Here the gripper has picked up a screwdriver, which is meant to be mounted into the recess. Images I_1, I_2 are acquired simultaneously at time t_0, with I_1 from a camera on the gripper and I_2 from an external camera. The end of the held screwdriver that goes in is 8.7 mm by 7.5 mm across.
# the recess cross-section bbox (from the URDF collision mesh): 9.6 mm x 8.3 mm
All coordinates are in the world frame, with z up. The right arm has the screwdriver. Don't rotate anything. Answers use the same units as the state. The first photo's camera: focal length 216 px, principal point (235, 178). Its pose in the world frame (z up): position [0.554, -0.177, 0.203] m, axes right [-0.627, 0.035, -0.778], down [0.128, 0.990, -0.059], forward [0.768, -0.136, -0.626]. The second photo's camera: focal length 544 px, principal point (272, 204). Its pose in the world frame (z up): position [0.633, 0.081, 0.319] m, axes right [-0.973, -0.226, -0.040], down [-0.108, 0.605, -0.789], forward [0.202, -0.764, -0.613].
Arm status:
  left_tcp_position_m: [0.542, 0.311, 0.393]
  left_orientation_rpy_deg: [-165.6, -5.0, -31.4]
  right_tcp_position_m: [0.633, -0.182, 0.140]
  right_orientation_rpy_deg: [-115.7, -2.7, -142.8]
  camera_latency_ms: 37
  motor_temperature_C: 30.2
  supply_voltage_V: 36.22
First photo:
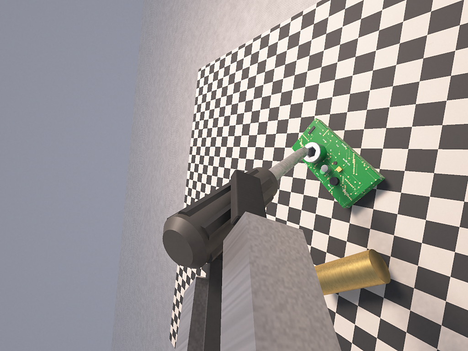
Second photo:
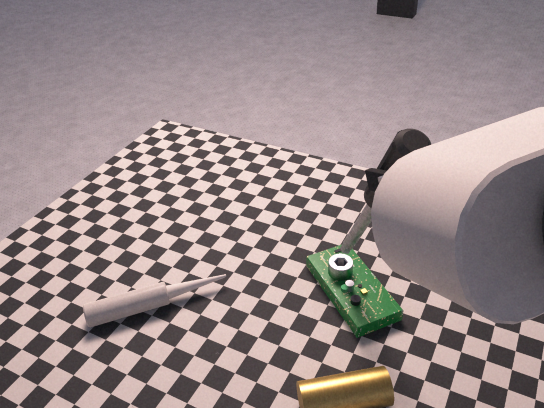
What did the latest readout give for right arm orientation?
[-115.7, -2.7, -142.8]

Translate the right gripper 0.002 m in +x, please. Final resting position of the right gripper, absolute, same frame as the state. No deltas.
[0.635, -0.182, 0.140]

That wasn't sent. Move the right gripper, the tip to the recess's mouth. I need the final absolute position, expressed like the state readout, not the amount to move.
[0.636, -0.184, 0.124]
